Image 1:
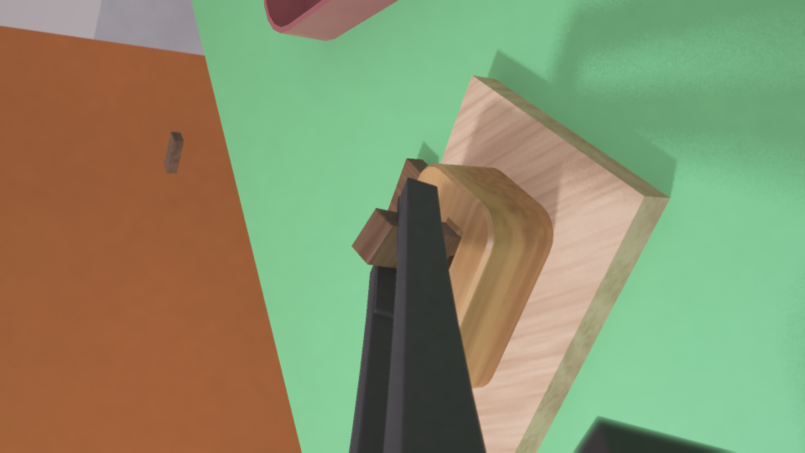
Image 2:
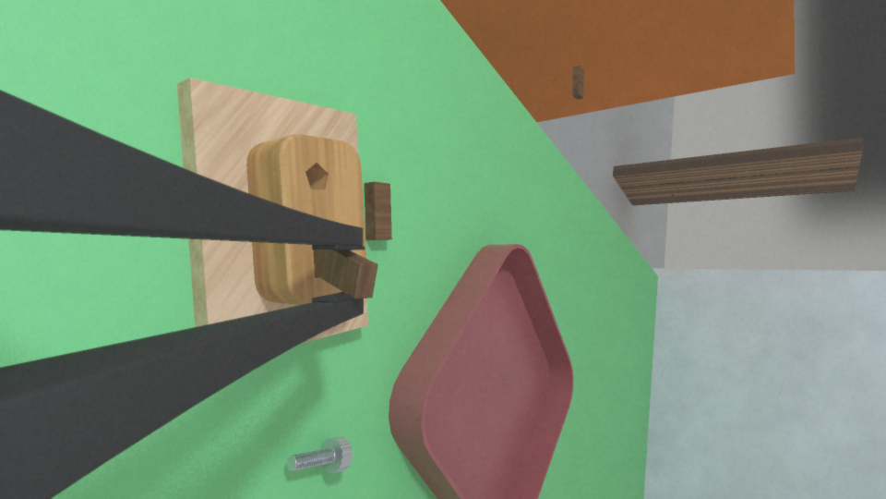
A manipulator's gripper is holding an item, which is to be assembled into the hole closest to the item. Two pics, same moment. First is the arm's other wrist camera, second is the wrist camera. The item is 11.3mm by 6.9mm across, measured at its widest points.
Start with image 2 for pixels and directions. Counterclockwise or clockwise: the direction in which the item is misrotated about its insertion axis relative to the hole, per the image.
clockwise

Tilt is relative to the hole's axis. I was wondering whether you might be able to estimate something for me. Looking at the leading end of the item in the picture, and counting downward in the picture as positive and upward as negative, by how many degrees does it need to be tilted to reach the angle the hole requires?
+15°

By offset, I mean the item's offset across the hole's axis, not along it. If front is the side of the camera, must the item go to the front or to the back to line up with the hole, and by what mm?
To the back, 0.8 mm.

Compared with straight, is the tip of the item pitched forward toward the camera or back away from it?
The tip is pitched back away from the camera.

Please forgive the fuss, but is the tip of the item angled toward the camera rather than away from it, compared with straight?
No

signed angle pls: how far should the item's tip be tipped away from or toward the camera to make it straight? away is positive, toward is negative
-11°
